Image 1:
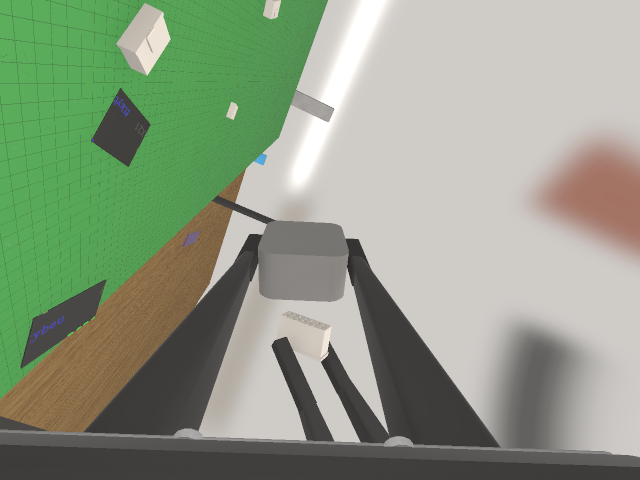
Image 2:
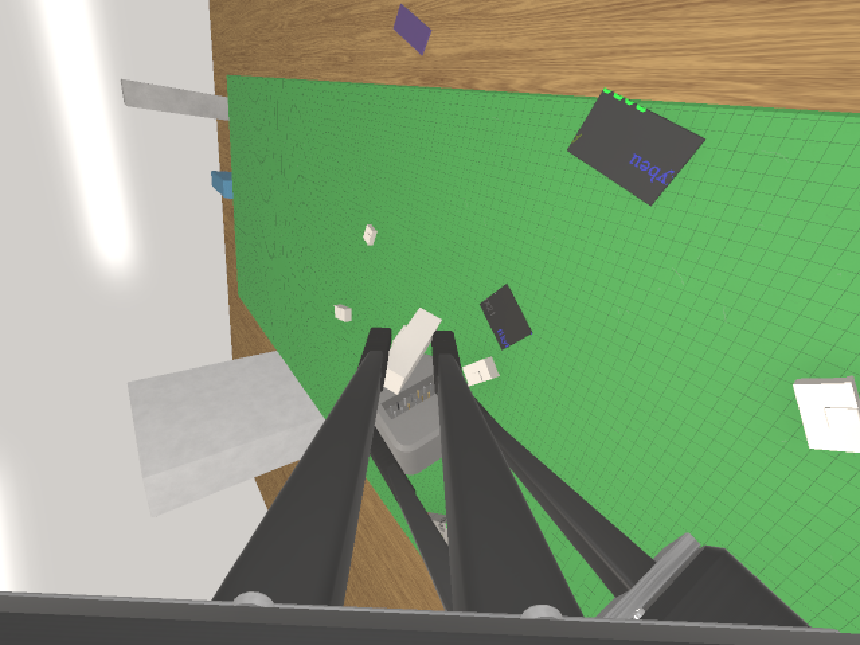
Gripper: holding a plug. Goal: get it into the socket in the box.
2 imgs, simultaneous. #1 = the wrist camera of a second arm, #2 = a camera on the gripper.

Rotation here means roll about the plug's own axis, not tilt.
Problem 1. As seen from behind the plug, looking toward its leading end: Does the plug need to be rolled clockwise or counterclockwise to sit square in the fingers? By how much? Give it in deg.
Counterclockwise, 27°
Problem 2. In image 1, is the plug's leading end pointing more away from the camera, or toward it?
Toward
